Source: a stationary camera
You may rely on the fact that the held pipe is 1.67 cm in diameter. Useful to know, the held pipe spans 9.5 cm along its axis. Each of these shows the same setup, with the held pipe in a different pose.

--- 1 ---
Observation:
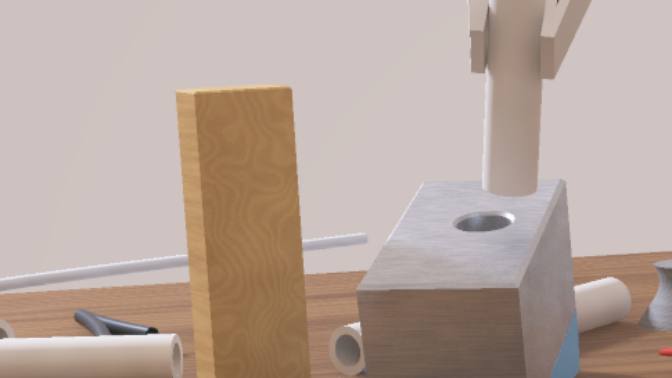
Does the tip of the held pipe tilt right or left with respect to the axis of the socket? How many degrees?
7 deg left
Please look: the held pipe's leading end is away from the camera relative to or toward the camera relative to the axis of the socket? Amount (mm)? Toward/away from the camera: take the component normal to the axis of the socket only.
2 mm away
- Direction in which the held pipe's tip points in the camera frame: [-0.08, 0.91, 0.41]

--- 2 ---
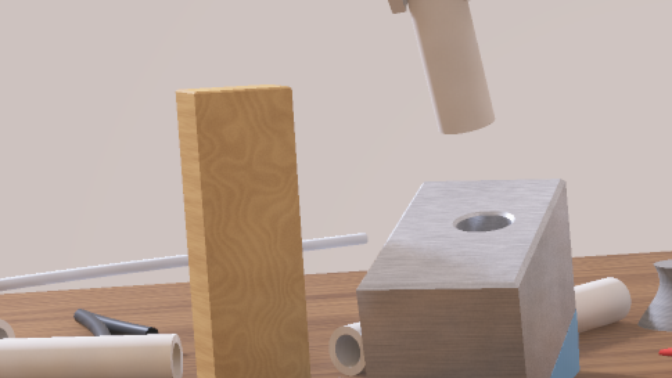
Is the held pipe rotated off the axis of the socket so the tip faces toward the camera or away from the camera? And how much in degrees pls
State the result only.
2 deg toward
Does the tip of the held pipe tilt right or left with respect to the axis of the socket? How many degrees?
8 deg right
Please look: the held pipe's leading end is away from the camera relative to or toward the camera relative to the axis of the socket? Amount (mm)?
20 mm toward
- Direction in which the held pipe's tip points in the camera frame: [0.18, 0.90, 0.39]

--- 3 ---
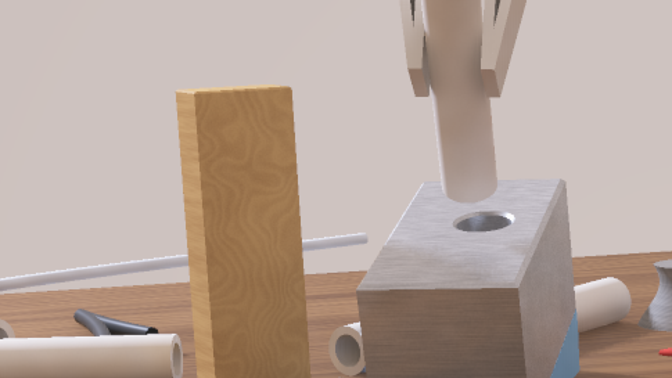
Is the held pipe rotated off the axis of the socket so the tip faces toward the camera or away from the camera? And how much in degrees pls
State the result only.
20 deg away
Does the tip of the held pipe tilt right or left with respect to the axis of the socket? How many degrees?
0 deg
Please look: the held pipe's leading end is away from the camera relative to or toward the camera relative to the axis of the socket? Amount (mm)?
3 mm toward
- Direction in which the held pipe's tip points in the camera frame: [0.01, 0.72, 0.69]
